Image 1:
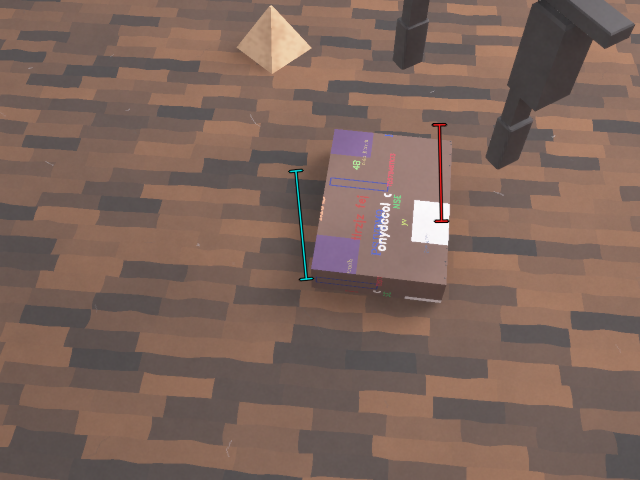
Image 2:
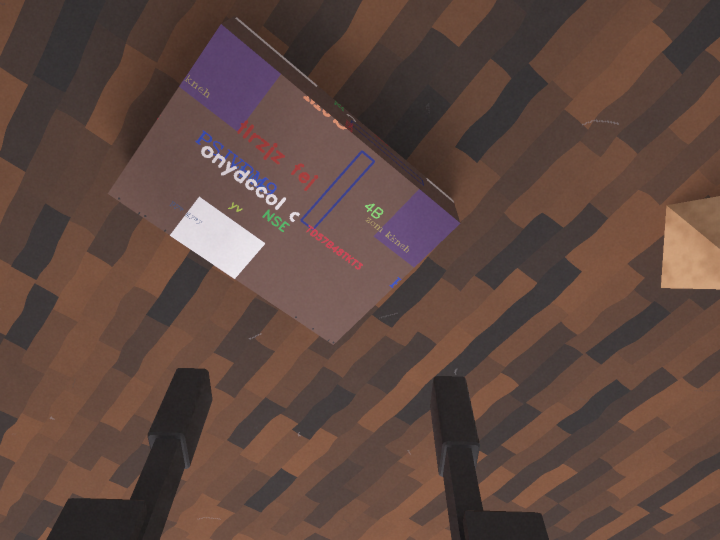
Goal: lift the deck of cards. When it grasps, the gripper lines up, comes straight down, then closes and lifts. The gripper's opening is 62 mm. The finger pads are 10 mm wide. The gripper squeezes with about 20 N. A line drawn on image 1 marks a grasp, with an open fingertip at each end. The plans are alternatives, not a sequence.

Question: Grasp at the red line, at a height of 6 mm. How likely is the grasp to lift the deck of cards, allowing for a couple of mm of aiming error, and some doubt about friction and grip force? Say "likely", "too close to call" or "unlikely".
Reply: unlikely

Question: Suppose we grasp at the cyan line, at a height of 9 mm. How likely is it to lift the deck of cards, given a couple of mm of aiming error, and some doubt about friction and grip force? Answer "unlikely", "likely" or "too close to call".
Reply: unlikely
